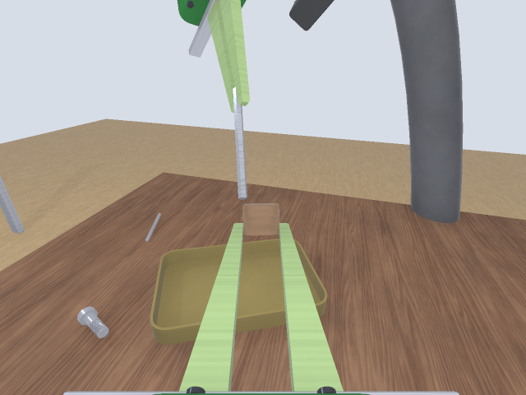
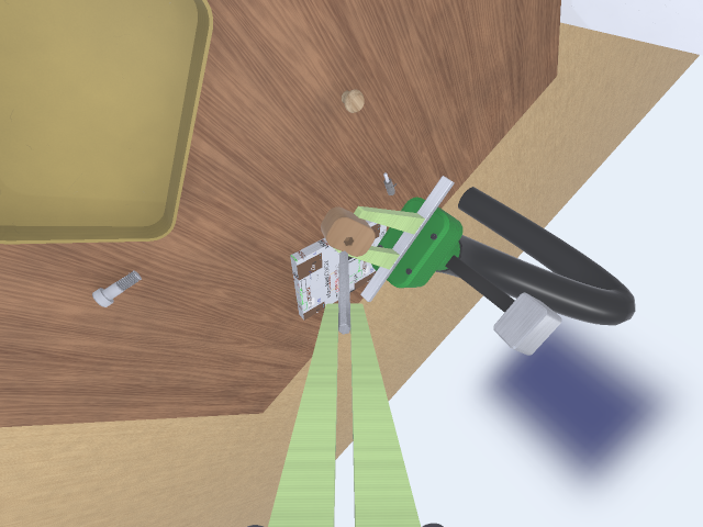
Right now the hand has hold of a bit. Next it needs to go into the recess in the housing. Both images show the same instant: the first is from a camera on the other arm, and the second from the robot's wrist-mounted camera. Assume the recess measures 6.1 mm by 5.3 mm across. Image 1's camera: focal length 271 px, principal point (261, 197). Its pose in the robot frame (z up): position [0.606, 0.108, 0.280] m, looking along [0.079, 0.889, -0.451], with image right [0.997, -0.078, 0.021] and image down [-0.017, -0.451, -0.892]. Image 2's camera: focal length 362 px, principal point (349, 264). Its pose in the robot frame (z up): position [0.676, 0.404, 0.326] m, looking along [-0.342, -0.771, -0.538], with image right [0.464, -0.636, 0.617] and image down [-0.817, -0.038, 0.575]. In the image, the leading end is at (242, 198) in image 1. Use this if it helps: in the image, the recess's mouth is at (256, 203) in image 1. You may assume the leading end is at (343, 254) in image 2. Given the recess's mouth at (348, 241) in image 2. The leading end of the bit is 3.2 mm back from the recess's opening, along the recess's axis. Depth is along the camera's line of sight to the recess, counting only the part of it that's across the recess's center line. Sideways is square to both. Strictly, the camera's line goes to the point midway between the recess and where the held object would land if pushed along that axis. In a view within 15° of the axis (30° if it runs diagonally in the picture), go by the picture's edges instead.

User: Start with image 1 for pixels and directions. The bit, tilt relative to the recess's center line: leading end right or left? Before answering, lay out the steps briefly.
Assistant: Leading end at (242, 198)
50 mm back along its center line: (238, 120)
If it were straight, that would be at (241, 110)
The difference has a component of 3.5 px left
At about 1.69 px/mm, that's 3.5 / 1.69 = 2.1 mm
Its tail end leans asin(2.1 / 50) = 2° that way, so its leading end points right
Answer: right
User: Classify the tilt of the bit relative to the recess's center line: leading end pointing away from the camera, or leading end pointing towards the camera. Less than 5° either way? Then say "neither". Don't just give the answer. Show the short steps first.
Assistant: If it were straight, the bit would be seen about 90° from end-on
It's seen about 105° from end-on
Its tail end leans 105 - 90 = 15° away from the camera, so its leading end points towards the camera
Answer: towards
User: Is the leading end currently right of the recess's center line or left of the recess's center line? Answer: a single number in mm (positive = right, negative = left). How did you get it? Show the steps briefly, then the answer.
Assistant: Leading end at (242, 198), recess at (256, 203)
Gap along the axis ≈ 3.2 mm
Pushed straight in, it lands at (243, 204)
Its miss has a component of 13.0 px left
Scale that way ≈ 1.75 px/mm
Offset = 13.0 / 1.75 = 7.4 mm
Answer: -7.4
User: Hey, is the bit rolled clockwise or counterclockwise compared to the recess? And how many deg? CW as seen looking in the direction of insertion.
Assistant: Unclear from this view: probably between 8° clockwise and 24° counterclockwise. A closer look or another angle would help.
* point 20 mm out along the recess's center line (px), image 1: (255, 168)
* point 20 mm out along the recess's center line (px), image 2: (359, 258)
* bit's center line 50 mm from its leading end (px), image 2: (344, 299)
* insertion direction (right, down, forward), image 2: [-0.27, -0.50, 0.82]
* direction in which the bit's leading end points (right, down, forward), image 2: [-0.02, -0.43, 0.90]
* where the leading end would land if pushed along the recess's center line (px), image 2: (342, 252)
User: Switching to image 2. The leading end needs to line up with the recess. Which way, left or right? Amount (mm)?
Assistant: right, 6.3 mm
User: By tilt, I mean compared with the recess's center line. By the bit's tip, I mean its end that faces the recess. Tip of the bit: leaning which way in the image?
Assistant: Right
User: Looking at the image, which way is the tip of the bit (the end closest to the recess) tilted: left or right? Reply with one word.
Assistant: right
